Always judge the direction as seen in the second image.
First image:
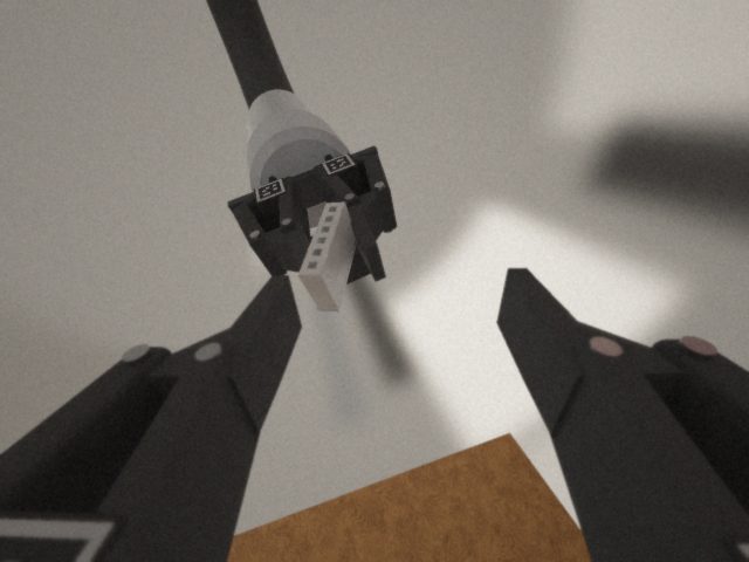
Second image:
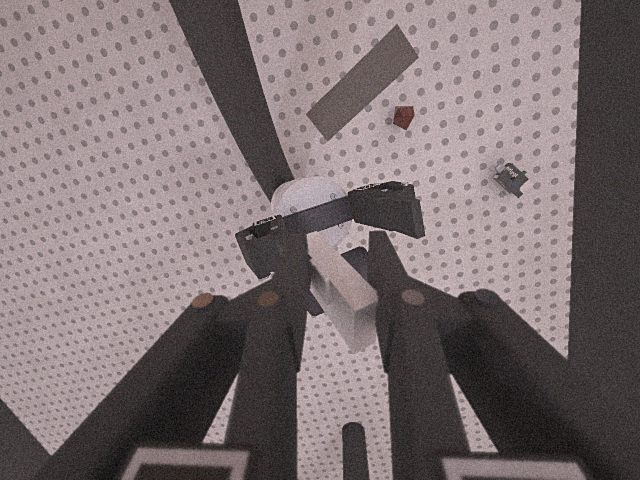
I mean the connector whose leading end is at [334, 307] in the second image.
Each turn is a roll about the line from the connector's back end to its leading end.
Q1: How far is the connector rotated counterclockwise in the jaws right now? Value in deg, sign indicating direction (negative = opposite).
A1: 30
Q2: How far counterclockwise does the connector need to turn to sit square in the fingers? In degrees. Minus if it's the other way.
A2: -30
